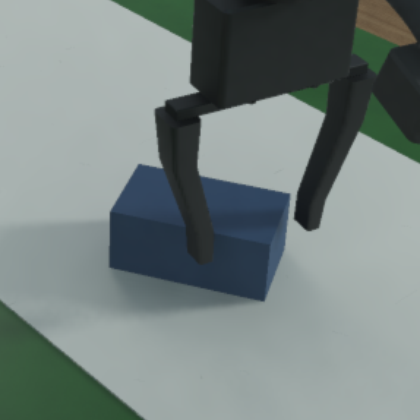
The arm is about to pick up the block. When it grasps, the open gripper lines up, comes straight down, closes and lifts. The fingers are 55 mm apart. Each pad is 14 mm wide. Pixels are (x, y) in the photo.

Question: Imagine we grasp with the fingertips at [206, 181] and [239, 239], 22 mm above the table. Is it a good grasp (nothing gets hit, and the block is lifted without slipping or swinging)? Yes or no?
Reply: No
